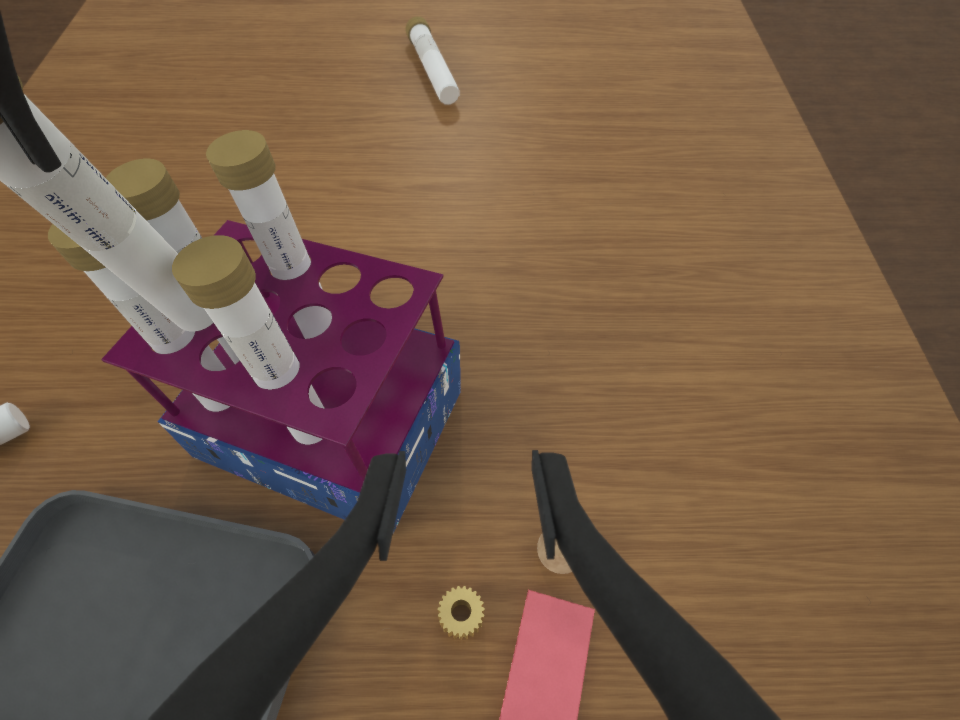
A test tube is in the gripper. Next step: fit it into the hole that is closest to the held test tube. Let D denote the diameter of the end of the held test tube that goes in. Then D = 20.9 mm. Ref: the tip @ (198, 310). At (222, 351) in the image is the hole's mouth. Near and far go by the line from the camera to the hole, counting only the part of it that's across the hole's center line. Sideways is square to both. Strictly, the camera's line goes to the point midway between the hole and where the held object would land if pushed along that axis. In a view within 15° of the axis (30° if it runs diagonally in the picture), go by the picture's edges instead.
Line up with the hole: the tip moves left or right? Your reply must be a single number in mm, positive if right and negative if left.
-2.0

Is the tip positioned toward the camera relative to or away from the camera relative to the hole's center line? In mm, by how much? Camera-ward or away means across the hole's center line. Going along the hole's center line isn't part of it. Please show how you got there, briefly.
Tip at (198, 310), hole at (222, 351)
Gap along the axis ≈ 26.9 mm
Pushed straight in, it lands at (224, 347)
Its miss has a component of 2.6 px away from the camera
Scale that way ≈ 1.57 px/mm
Offset = 2.6 / 1.57 = 1.7 mm
So: 1.7 mm away

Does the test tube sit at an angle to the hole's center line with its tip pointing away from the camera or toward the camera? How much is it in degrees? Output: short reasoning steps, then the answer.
If it were straight, the test tube would be seen about 48° from end-on
It's seen about 39° from end-on
Its rear end leans 48 - 39 = 9° toward the camera, so its tip points away from the camera
So: 9 deg away

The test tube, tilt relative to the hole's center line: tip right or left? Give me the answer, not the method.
right
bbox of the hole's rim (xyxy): [198, 333, 245, 371]
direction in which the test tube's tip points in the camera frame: [0.05, 0.38, 0.92]
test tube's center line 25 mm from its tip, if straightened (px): (169, 270)
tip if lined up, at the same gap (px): (195, 315)
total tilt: 12 deg
